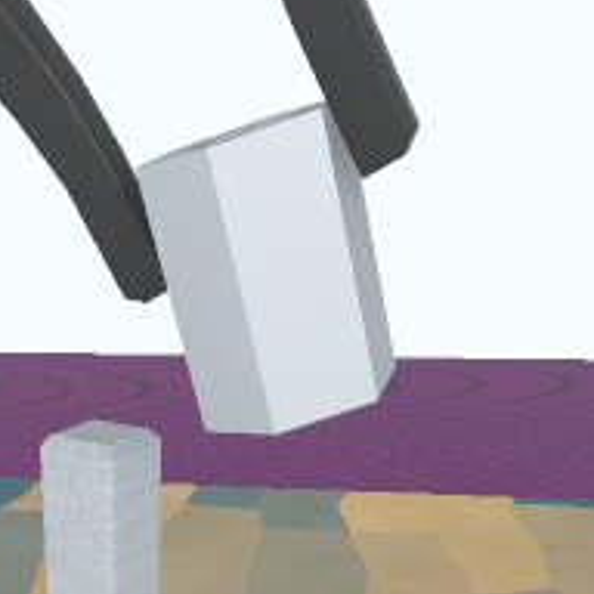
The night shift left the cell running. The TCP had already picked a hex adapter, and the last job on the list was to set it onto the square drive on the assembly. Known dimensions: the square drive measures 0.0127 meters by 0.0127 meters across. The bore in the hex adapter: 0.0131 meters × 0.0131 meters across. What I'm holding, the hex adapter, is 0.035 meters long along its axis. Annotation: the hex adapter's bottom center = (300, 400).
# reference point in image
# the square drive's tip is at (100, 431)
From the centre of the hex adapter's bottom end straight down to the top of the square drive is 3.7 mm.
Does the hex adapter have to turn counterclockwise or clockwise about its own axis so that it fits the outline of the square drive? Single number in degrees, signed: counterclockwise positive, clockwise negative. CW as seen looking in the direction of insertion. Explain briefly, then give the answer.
Across its bottom, its midline runs from (220, 415) to (387, 384)
Matched to the square drive, that would run from (227, 408) to (381, 391)
So it's rolled about 13° counterclockwise
Answer: -13
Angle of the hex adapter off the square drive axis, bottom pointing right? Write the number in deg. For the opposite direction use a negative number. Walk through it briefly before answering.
Bottom at (300, 400)
30 mm back along its center line: (249, 174)
If it were straight, that would be at (315, 162)
The difference has a component of 66.0 px left
At about 8.07 px/mm, that's 66.0 / 8.07 = 8.2 mm
Its upper end leans asin(8.2 / 30) = 16° that way, so its bottom points right
Answer: 16
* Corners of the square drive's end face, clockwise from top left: (47, 435), (92, 418), (152, 428), (109, 446)
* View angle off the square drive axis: 74 deg
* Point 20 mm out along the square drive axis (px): (97, 283)
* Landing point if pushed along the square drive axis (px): (298, 426)
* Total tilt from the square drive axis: 16 deg
